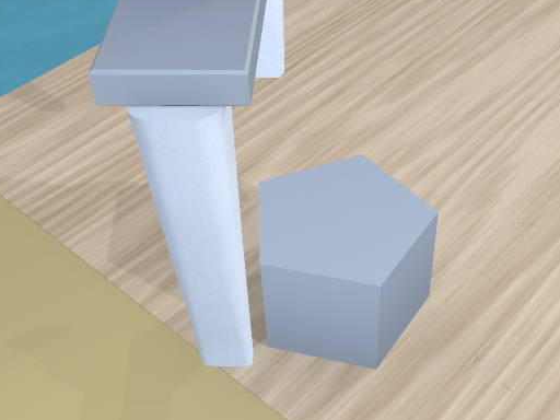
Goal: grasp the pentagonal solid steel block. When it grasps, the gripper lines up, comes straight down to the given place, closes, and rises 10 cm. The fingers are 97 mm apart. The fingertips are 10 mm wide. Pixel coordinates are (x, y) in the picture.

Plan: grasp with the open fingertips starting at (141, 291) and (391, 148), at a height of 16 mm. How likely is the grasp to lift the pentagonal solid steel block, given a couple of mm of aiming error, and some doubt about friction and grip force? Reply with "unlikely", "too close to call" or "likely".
unlikely
